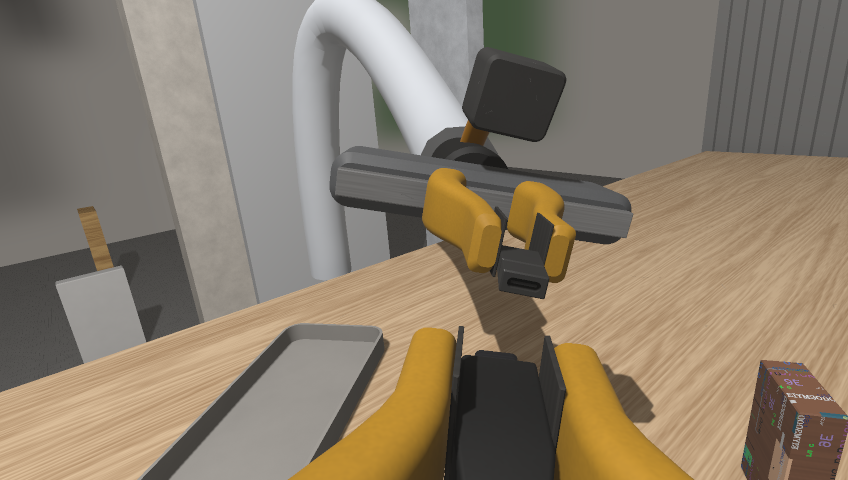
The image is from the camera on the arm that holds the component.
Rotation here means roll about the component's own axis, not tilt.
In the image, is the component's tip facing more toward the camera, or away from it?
away
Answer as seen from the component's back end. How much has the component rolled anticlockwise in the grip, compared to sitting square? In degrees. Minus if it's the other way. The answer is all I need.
0
